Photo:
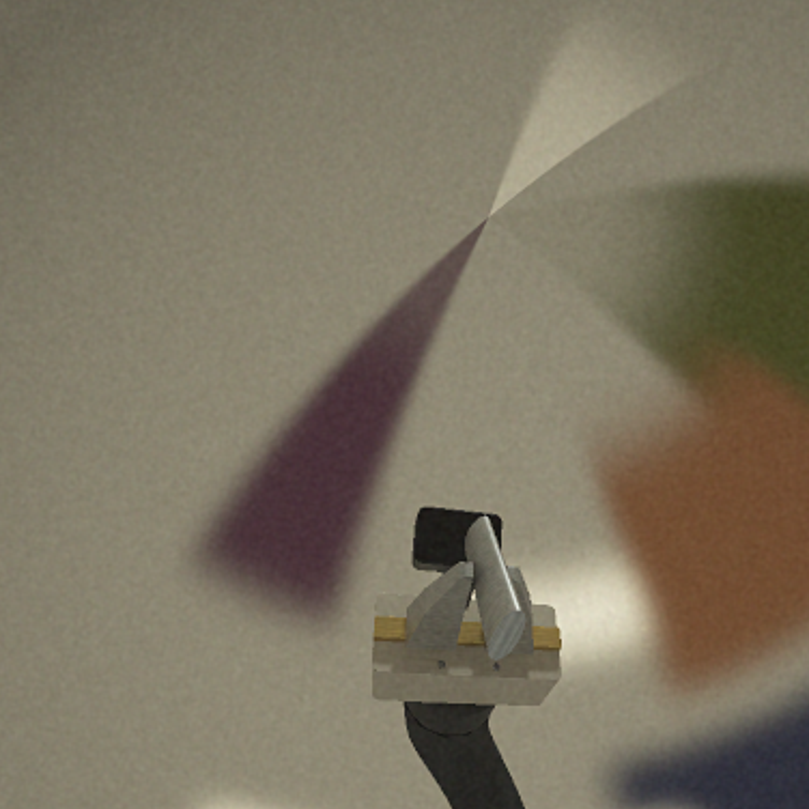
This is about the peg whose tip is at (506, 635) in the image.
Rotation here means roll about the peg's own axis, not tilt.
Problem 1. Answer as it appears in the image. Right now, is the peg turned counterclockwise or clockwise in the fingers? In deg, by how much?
17.7° clockwise
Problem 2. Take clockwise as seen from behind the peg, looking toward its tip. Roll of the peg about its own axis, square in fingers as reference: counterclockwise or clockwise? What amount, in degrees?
17.7° counterclockwise
